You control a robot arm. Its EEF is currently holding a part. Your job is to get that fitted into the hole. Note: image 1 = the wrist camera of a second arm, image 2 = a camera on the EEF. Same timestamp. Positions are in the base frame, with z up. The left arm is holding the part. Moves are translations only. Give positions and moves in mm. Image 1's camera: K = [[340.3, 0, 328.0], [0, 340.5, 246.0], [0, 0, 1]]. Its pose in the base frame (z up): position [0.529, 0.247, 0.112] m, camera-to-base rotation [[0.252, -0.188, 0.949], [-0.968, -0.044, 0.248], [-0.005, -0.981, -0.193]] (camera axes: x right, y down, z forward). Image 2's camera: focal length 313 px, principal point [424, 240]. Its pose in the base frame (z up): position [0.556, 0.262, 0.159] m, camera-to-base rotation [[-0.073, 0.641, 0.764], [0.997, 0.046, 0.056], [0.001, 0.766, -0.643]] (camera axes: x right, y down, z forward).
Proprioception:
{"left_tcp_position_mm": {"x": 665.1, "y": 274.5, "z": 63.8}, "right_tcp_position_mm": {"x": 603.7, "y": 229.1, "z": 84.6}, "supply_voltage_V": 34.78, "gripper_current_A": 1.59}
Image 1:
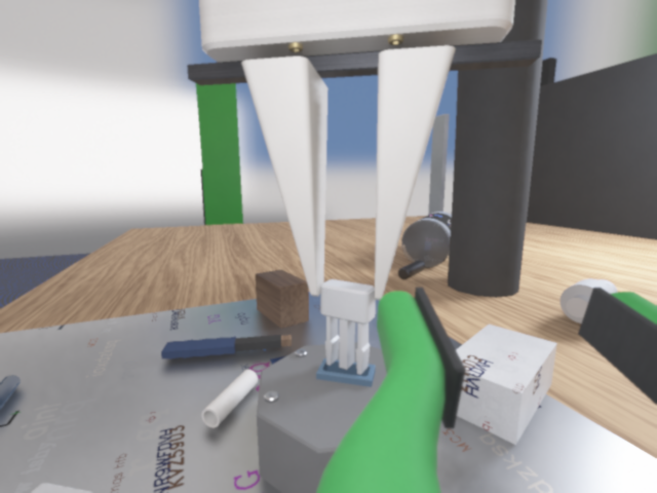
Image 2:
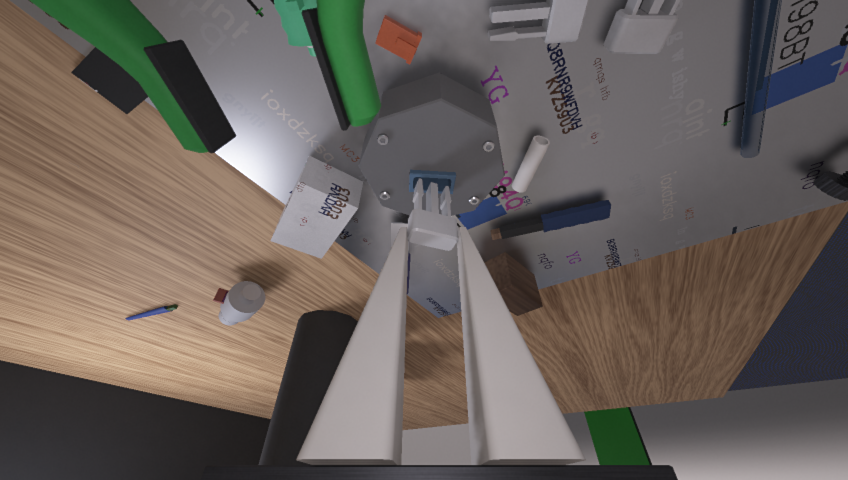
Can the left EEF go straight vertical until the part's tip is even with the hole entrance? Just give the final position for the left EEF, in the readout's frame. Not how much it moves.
{"x": 665.1, "y": 274.5, "z": 63.4}
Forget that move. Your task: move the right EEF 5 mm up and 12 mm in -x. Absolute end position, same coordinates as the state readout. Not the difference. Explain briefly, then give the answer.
Now at {"x": 603.7, "y": 229.1, "z": 84.6}
Move by {"x": -12.0, "y": 0.0, "z": 5.0}
x: 603.7 - 12.0 = 591.7
y: 229.1 + 0.0 = 229.1
z: 84.6 + 5.0 = 89.6
Final answer: {"x": 591.7, "y": 229.1, "z": 89.6}
